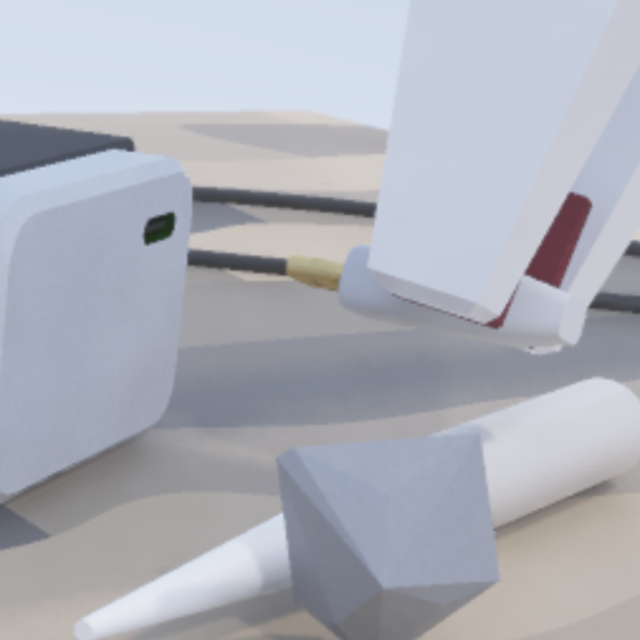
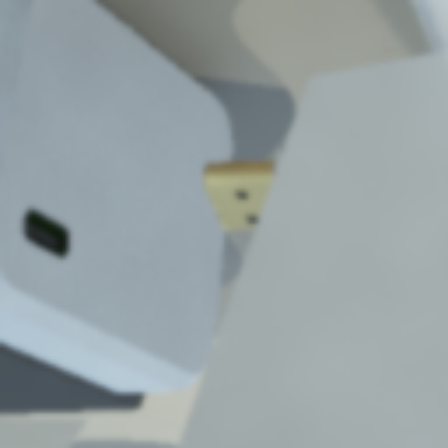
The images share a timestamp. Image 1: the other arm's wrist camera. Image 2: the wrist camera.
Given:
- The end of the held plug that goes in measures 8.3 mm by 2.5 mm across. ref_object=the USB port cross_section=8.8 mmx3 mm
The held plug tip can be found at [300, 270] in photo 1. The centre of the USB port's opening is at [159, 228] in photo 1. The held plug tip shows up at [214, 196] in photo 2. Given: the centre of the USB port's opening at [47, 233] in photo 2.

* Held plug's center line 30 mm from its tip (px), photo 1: [565, 319]
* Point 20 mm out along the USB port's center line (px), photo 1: [329, 254]
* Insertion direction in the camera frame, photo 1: [-0.86, -0.22, 0.47]
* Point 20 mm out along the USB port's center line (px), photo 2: [244, 220]
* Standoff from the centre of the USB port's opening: 1.69 cm
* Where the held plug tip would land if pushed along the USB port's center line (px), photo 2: [49, 209]
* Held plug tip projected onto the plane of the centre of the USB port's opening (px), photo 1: [158, 247]
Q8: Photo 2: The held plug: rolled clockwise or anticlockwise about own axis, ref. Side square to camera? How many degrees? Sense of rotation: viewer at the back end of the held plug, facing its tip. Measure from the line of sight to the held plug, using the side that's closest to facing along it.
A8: Clockwise, 35 degrees
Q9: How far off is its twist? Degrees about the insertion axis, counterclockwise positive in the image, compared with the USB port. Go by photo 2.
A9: -18
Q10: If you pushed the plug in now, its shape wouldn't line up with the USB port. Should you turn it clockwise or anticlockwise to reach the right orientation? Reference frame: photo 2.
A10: Turn it anticlockwise.
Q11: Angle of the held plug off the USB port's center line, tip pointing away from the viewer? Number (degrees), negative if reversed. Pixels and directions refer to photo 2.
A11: -6
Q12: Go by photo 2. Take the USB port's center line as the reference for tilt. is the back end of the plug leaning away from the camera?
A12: yes
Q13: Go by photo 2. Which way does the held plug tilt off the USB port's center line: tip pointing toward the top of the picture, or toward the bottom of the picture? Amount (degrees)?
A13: Up, 2 degrees
